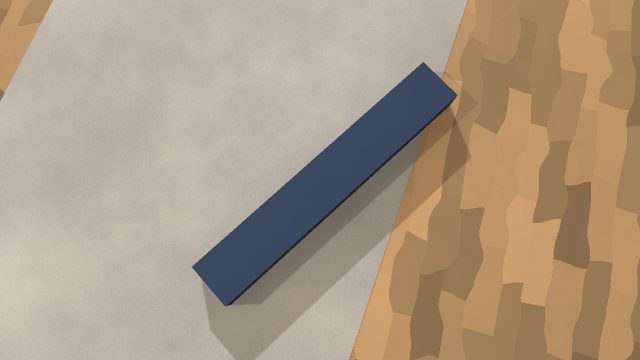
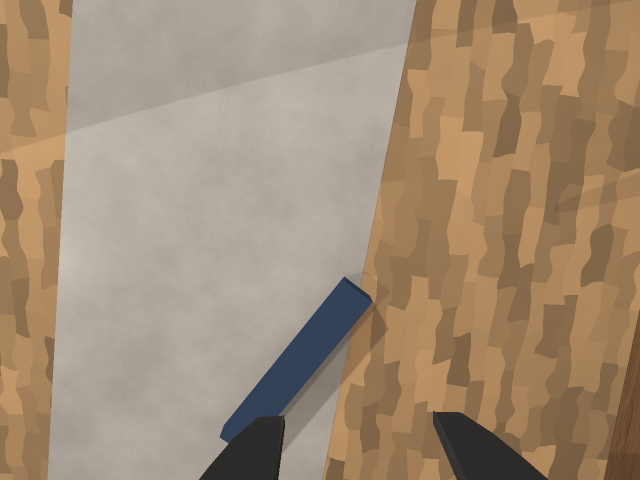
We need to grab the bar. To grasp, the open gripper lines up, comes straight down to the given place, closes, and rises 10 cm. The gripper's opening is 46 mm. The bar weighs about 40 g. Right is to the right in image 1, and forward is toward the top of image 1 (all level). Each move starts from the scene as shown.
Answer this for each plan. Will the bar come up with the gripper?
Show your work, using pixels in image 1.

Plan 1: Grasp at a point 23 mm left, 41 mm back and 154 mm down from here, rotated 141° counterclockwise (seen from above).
Open fingertips: (333, 112) and (400, 181)
Their height above the table: 6 mm
Way in: clear.
The fingers overlap it by 7 mm from their tips.
Width at the pads: 22 mm
Once gripped, the pads press on it head-on.
Weight: about 40 g
Center of mass: (329, 180), 24 mm horizontally from the middle of where it's gripped
The pads can hold that.
Answer: Yes

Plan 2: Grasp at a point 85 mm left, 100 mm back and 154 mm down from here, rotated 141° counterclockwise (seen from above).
Open fingertips: (198, 235) and (264, 312)
Their height above the table: 6 mm
Way in: clear.
The fingers overlap it by 8 mm from their tips.
Width at the pads: 22 mm
Once gripped, the pads press on it head-on.
Weight: about 40 g
Center of mass: (329, 180), 61 mm horizontally from the middle of where it's gripped
The pads can hold that.
Answer: Yes

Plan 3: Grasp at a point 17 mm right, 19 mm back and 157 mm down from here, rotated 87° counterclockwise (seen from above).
Open fingertips: (439, 150) and (452, 63)
Their height above the table: 3 mm
Way in: clear.
The fingers overlap it by 10 mm from their tips.
They meet a corner or a slope.
That's too steep for friction to hold.
Answer: No

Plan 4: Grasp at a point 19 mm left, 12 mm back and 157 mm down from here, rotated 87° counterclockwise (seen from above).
Open fingertips: (365, 136) and (381, 50)
Their height above the table: 3 mm
Way in: a finger hits the bar at (363, 130).
Answer: No

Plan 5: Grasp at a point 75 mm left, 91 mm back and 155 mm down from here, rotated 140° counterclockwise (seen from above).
Open fingertips: (223, 215) and (287, 291)
Their height above the table: 5 mm
Way in: clear.
The fingers overlap it by 8 mm from their tips.
Width at the pads: 22 mm
Once gripped, the pads press on it head-on.
Weight: about 40 g
Center of mass: (329, 180), 48 mm horizontally from the middle of where it's gripped
The pads can hold that.
Answer: Yes

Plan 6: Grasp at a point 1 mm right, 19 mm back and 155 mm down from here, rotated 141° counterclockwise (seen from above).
Open fingertips: (381, 71) and (447, 137)
Their height above the table: 5 mm
Way in: clear.
The fingers overlap it by 9 mm from their tips.
Width at the pads: 22 mm
Once gripped, the pads press on it head-on.
Weight: about 40 g
Center of mass: (329, 180), 57 mm horizontally from the middle of where it's gripped
The pads can hold that.
Answer: Yes
